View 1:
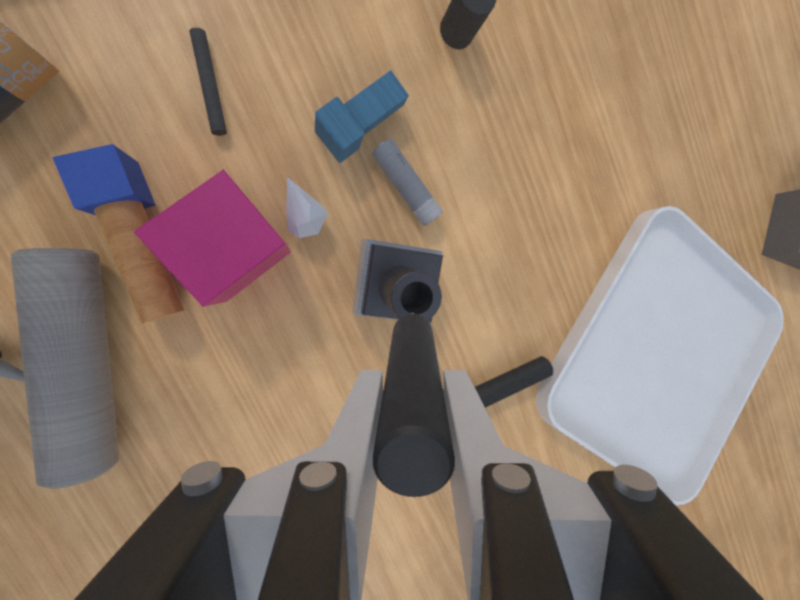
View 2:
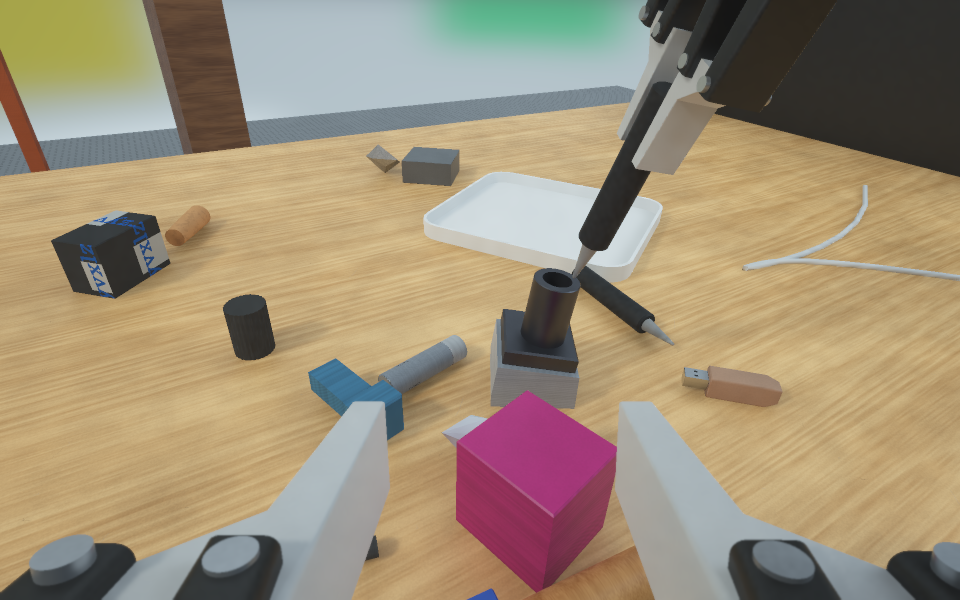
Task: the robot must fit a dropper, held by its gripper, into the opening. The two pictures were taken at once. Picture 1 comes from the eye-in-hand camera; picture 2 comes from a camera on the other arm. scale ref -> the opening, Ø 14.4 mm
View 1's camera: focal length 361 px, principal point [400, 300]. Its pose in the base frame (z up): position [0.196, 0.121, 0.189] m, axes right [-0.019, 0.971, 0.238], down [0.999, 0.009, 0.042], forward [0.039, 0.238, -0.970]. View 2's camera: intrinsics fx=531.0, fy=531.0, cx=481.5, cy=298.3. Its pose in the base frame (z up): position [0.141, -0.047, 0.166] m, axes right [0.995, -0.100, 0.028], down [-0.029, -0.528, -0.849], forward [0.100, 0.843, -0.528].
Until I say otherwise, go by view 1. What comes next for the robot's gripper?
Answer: Swing the dropper's back end 14° right and 4° up in the image, pivoting on its tip. Shift the dropper 2.8 mm right and 6.4 mm up in the image. Then push it straight in.

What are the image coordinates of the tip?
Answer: [412, 314]

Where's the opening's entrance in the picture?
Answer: [417, 298]

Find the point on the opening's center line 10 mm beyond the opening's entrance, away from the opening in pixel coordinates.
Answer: [423, 302]

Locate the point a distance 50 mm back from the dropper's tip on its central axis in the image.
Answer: [412, 363]

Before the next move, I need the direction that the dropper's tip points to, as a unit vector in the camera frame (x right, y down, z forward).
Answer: [0.03, -0.24, 0.97]

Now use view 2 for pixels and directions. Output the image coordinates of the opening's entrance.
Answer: [557, 279]

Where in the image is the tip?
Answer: [573, 277]

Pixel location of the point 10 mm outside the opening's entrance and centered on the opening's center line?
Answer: [562, 261]

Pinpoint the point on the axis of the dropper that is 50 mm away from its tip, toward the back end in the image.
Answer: [620, 189]

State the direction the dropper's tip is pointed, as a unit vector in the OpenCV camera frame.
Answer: [-0.25, 0.67, 0.70]

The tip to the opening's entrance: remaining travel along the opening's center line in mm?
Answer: 3.4 mm

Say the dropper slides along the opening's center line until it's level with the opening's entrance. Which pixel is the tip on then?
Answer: [572, 283]

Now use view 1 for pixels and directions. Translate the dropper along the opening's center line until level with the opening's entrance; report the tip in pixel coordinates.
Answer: [410, 313]
